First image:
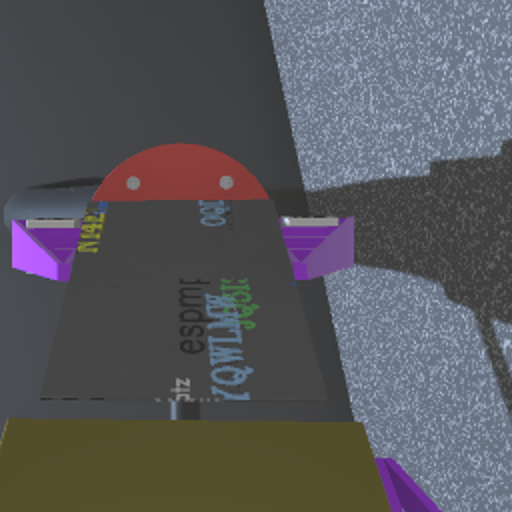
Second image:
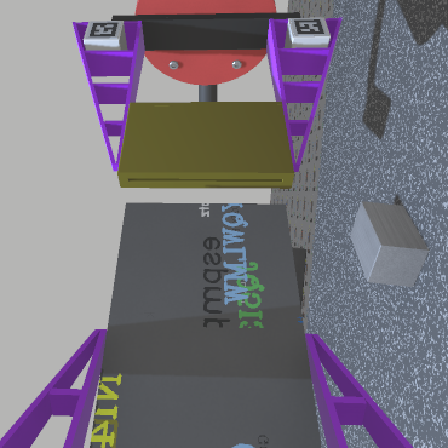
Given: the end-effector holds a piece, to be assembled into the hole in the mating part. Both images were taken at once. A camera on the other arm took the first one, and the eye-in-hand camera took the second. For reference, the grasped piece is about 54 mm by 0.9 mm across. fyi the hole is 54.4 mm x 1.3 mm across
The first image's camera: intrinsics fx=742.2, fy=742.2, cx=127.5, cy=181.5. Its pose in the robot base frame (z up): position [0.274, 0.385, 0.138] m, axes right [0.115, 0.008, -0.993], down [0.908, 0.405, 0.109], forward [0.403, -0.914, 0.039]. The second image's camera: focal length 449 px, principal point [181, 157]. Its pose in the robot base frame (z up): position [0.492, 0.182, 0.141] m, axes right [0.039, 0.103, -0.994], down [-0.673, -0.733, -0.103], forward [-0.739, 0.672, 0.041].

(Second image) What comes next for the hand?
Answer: It's lined up and straight, so guide it straight in.
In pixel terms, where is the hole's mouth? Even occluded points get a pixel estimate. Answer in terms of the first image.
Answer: [182, 439]
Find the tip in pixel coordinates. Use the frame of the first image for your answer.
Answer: [182, 400]
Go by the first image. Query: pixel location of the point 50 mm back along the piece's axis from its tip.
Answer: [180, 264]
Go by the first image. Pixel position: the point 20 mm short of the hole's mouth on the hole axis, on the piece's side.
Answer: [181, 366]
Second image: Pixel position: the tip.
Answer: [204, 203]
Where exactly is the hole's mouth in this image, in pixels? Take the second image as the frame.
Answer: [205, 180]
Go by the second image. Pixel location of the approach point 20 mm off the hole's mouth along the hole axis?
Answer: [204, 228]
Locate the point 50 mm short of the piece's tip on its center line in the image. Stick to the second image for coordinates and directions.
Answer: [204, 356]
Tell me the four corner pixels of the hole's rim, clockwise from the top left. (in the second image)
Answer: [131, 179], [279, 179], [279, 182], [131, 181]
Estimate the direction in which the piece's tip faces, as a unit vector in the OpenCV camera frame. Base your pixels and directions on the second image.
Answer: [0.04, -0.74, 0.67]
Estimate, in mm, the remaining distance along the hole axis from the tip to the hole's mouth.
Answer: 10.2 mm
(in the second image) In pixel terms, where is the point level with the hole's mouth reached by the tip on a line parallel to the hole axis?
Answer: [205, 180]
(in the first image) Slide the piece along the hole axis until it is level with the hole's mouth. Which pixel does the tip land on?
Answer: [182, 439]
